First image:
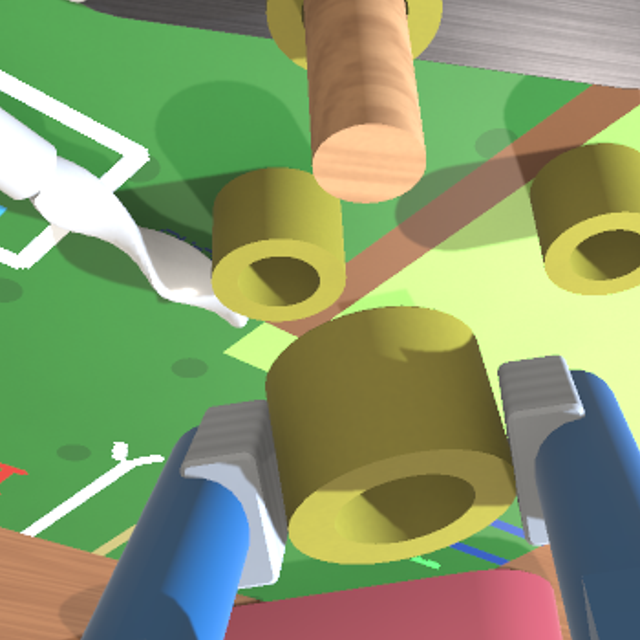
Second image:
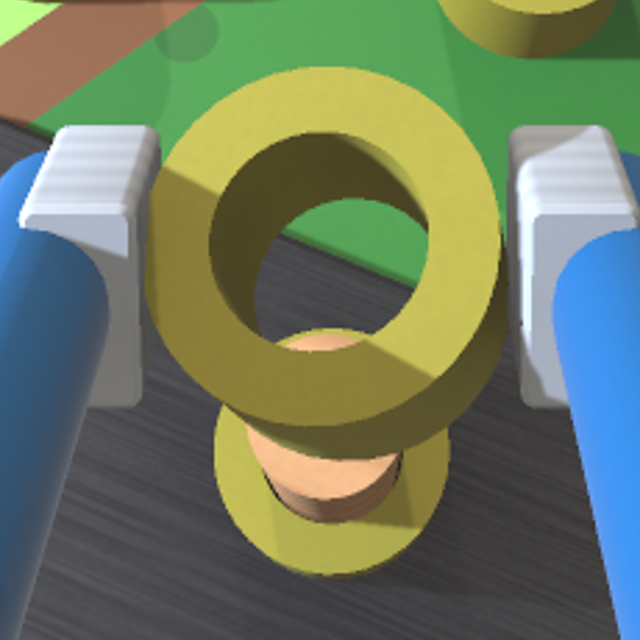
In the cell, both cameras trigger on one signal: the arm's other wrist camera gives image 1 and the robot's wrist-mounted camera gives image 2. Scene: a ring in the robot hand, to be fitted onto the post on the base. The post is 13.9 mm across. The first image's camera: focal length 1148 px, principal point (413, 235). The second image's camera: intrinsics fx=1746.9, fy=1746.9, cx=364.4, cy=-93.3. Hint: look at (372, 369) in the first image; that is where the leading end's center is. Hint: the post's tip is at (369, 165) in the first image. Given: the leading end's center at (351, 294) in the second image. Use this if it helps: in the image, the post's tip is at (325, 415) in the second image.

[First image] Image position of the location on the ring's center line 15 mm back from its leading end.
(401, 490)
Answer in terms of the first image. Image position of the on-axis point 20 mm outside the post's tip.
(382, 296)
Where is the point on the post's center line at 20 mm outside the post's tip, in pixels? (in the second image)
(320, 384)
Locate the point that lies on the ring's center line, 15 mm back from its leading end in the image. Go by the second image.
(323, 246)
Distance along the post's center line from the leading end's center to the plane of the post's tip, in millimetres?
25.4 mm
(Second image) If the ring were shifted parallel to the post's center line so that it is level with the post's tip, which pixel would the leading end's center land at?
(353, 346)
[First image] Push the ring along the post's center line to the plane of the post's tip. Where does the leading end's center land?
(358, 199)
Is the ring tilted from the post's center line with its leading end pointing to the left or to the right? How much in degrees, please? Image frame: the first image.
left, 7°
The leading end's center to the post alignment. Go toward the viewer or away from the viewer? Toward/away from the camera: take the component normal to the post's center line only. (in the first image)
toward
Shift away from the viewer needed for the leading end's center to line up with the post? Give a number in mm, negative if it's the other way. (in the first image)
-6.1
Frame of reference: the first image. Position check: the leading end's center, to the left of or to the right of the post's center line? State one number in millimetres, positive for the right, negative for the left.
-1.8
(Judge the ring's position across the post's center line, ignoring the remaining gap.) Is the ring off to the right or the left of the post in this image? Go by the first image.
The left
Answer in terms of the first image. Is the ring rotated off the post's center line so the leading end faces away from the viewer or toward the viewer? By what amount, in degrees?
toward, 1°
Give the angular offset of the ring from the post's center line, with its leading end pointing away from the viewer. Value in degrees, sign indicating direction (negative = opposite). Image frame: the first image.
-1
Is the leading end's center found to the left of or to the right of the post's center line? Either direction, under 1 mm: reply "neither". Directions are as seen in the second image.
right
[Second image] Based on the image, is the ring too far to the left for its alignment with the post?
No
